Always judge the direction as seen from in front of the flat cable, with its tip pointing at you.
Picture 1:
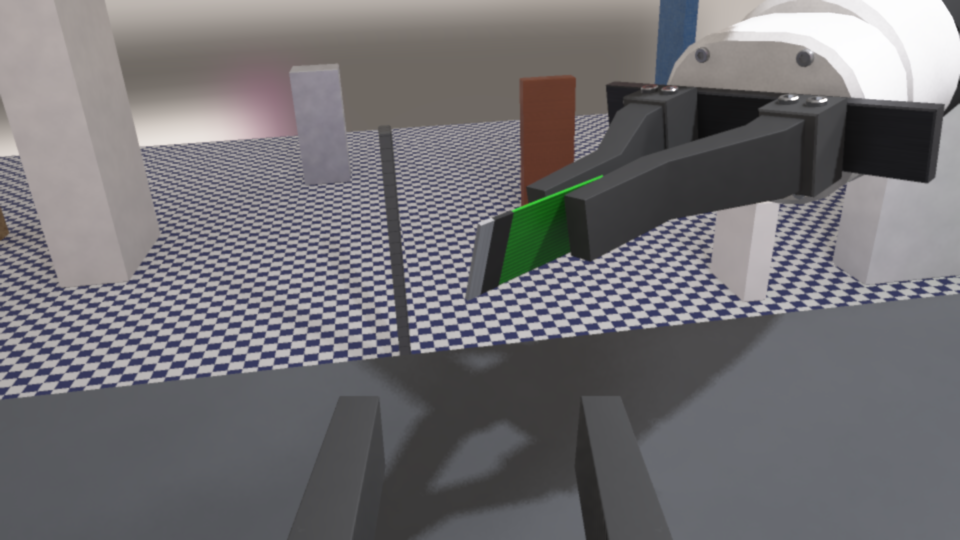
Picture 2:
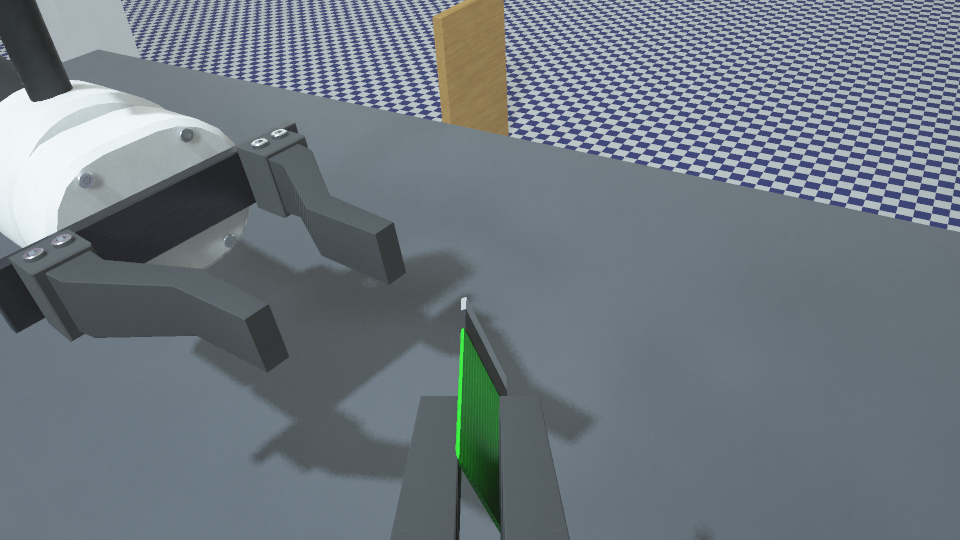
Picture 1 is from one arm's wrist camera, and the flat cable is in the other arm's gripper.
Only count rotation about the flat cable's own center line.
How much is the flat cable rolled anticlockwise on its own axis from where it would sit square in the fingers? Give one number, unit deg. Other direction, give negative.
-22
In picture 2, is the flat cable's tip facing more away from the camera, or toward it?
Away
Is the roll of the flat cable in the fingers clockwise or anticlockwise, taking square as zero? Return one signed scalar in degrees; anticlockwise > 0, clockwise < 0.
-22
